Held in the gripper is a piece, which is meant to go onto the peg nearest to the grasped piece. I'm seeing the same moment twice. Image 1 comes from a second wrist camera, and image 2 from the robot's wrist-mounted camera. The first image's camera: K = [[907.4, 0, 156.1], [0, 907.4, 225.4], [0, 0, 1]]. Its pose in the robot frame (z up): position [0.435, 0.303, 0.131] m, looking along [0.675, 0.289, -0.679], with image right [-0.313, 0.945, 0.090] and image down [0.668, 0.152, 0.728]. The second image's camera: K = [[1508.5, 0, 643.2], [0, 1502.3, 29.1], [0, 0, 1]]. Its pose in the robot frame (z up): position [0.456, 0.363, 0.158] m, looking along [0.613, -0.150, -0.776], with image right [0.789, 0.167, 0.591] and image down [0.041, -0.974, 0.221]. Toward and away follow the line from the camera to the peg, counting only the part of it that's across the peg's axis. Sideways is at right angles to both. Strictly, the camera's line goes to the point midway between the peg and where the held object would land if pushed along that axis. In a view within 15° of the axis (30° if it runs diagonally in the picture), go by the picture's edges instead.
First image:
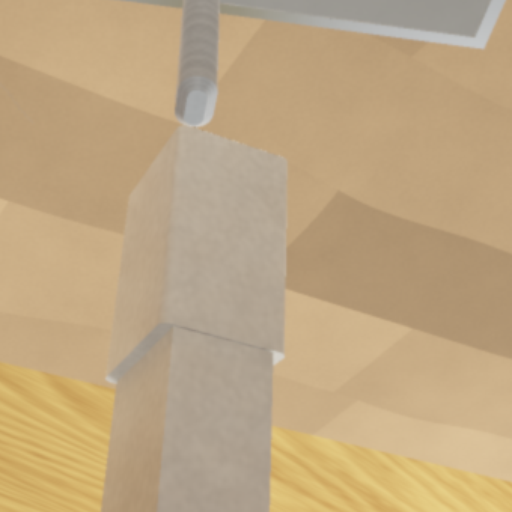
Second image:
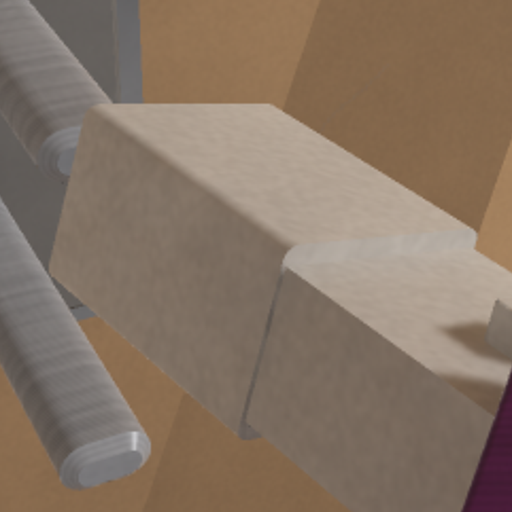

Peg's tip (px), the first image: (195, 108)
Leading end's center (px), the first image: (205, 178)
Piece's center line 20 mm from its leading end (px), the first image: (191, 359)
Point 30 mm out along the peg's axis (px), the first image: (183, 333)
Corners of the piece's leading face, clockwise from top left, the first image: (180, 120), (290, 157), (226, 227), (126, 197)
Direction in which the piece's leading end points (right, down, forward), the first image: [0.09, -0.84, 0.54]
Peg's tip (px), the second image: (93, 157)
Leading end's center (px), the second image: (165, 185)
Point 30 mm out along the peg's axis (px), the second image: (269, 391)
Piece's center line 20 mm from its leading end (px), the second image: (354, 322)
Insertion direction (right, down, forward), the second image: [-0.58, -0.37, 0.72]
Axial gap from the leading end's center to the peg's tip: 8.5 mm
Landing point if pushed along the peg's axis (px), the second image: (121, 131)
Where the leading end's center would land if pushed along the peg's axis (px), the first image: (207, 124)
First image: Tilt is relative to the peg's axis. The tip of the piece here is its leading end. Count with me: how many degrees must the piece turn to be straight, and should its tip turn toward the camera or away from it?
11 degrees, away from the camera.
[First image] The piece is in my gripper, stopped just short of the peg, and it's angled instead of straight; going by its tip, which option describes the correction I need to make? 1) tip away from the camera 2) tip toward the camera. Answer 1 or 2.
1
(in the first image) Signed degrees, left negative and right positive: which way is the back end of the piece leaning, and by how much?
-2°
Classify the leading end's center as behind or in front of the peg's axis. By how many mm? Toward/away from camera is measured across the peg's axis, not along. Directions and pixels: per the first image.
2.2 mm behind
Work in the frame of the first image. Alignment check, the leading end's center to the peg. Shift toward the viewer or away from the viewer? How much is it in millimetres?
2.2 mm toward
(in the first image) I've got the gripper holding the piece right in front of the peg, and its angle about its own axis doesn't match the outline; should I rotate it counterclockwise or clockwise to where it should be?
Rotate it 16° counterclockwise.
